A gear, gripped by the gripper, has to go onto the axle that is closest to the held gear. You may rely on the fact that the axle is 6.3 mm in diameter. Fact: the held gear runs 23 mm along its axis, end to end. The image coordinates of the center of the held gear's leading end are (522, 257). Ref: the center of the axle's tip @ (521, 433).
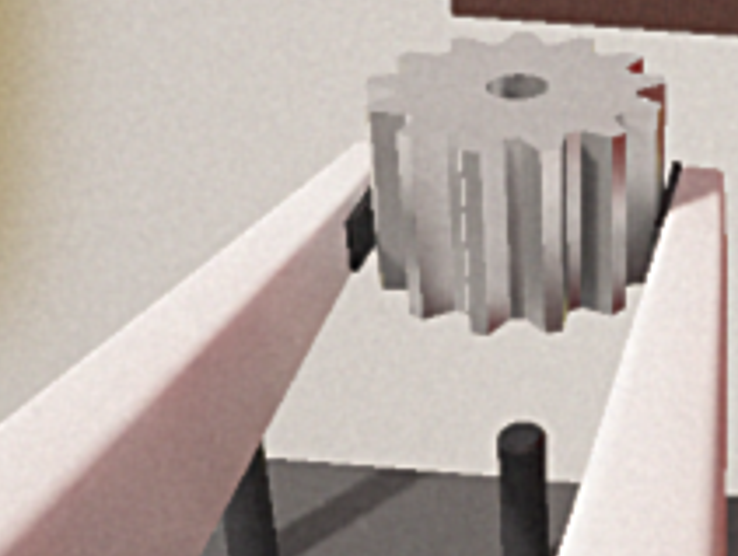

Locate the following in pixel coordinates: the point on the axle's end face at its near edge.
(521, 445)
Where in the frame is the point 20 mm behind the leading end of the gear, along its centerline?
(518, 107)
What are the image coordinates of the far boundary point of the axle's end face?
(521, 420)
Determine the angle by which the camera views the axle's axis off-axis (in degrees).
52 deg
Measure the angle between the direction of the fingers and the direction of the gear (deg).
90 deg
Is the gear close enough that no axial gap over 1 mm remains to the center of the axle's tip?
no
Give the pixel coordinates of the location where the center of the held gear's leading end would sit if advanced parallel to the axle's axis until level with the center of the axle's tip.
(527, 420)
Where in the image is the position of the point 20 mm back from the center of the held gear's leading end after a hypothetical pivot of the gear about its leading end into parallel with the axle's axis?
(518, 107)
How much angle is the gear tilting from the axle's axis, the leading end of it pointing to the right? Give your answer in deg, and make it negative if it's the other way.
0
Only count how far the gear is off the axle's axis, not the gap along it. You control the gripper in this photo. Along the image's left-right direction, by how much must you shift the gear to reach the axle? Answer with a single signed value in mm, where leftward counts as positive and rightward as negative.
+0.8 mm
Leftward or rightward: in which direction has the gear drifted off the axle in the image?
Rightward
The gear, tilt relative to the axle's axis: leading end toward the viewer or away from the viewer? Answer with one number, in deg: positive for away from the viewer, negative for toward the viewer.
0
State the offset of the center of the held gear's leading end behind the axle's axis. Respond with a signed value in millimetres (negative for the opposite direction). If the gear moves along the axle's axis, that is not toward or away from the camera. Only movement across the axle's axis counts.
2.5
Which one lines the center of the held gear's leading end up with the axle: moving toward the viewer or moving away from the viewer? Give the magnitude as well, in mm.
toward, 2.5 mm
